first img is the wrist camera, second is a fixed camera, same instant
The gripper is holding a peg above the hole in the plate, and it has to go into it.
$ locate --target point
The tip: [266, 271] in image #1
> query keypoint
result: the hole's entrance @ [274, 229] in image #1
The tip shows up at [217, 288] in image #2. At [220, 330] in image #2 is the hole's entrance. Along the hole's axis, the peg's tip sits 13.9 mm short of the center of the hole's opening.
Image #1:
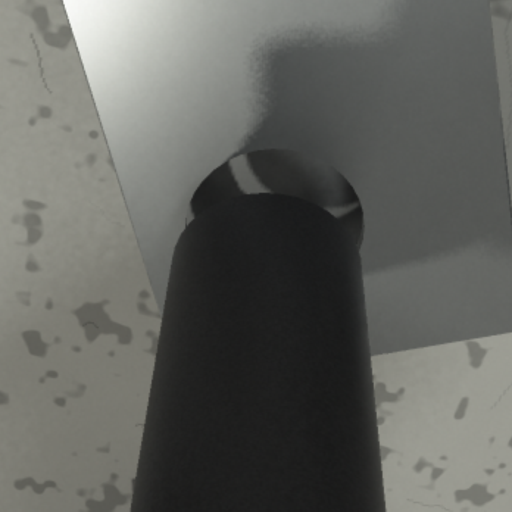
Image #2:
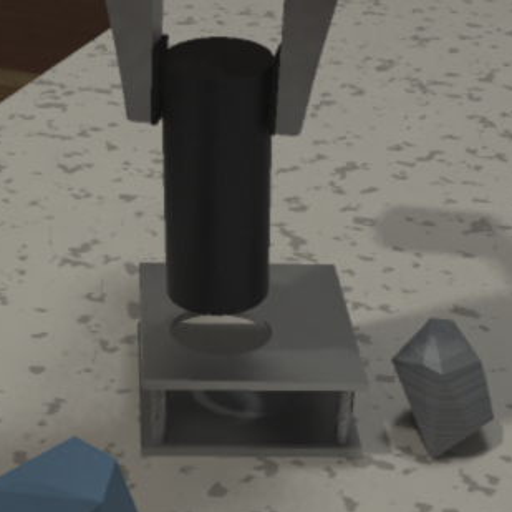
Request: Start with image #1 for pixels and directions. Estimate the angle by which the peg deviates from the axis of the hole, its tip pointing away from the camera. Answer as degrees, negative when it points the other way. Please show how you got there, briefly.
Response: If it were straight, the peg would be seen about 33° from end-on
It's seen about 39° from end-on
Its rear end leans 39 - 33 = 6° away from the camera, so its tip points towards the camera
Answer: -6

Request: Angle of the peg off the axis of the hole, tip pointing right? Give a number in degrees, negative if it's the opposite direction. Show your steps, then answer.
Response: Tip at [266, 271]
30 mm back along its center line: [261, 408]
If it were straight, that would be at [268, 393]
The difference has a component of 7.4 px left
At about 7.3 px/mm, that's 7.4 / 7.3 = 1.0 mm
Its rear end leans asin(1.0 / 30) = 2° that way, so its tip points right
Answer: +2

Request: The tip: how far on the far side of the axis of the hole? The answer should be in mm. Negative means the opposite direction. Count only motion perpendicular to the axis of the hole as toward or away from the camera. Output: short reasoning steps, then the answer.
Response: Image #1: tip at [266, 271], hole at [274, 229]
Image #2: tip at [217, 288], hole at [220, 330]
Let g be the gap along the axis, d the offset away from image #1's camera, and s the offset to the right in image #1
s ≈ -1.6 mm
In image #1 it looks 6.9 mm out along the axis: 0.51 g + 0.86 d + 0.01 s = 6.9
In image #2 it looks 12.6 mm out along the axis: 0.89 g - 0.46 d - 0.04 s = 12.6
Solving: g = 14.0 mm, d = -0.2 mm
Answer: -0.2

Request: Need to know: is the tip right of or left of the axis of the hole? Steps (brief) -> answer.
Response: Tip at [266, 271], hole at [274, 229]
Gap along the axis ≈ 13.9 mm
Pushed straight in, it lands at [265, 227]
Its miss has a component of 9.1 px left
Scale that way ≈ 5.66 px/mm
Offset = 9.1 / 5.66 = 1.6 mm
Answer: Left
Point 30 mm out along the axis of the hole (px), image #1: [278, 332]
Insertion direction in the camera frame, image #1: [0.00, -0.46, 0.89]
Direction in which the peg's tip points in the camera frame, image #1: [0.03, -0.53, 0.84]
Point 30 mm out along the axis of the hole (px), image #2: [225, 240]
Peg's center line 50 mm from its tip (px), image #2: [217, 136]
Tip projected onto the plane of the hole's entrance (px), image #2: [215, 329]
